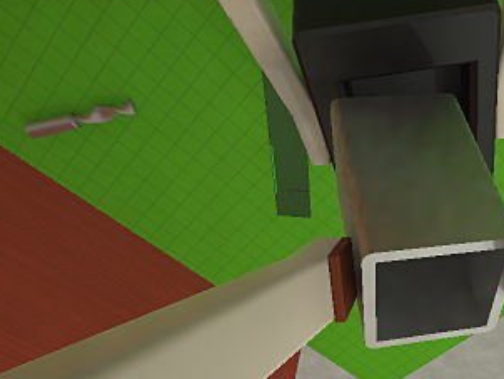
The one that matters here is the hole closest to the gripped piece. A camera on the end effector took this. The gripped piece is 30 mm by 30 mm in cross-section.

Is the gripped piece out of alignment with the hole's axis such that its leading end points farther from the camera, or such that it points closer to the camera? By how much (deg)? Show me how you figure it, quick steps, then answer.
If it were straight, the gripped piece would be seen about 43° from end-on
It's seen about 37° from end-on
Its tail end leans 43 - 37 = 6° closer to the camera, so its leading end points farther from the camera
Final answer: 6° farther

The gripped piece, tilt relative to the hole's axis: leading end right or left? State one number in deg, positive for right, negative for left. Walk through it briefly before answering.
Leading end at [393, 151]
30 mm back along its center line: [418, 234]
If it were straight, that would be at [405, 246]
The difference has a component of 15.0 px right
At about 4.45 px/mm, that's 15.0 / 4.45 = 3.4 mm
Its tail end leans asin(3.4 / 30) = 7° that way, so its leading end points left
Final answer: -7

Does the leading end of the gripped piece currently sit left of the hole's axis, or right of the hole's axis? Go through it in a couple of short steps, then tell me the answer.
Leading end at [393, 151], hole at [413, 129]
Gap along the axis ≈ 12.1 mm
Pushed straight in, it lands at [389, 119]
Its miss has a component of 22.2 px left
Scale that way ≈ 3.7 px/mm
Offset = 22.2 / 3.7 = 6.0 mm
Final answer: Left

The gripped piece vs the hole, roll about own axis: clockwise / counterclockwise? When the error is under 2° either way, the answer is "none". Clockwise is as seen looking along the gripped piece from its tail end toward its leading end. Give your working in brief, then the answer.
Across its leading end, its midline runs from [334, 155] to [450, 147]
Matched to the hole, that would run from [336, 164] to [450, 138]
So it's rolled about 10° clockwise
Final answer: Clockwise

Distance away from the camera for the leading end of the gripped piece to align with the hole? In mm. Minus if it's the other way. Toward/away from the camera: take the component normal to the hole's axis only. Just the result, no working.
4.5

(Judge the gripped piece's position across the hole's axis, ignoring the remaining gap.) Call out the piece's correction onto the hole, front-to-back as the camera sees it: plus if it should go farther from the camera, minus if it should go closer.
+4.5 mm

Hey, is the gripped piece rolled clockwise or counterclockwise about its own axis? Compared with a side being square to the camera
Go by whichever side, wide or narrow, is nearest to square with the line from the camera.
Clockwise

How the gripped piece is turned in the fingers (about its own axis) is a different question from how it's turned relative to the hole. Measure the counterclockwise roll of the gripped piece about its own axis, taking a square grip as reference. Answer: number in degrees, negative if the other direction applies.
-7

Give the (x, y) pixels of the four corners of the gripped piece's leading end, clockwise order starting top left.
[329, 98], [457, 92], [444, 193], [338, 202]

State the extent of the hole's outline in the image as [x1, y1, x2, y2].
[342, 67, 471, 180]

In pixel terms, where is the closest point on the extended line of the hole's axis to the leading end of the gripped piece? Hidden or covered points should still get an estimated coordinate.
[418, 161]
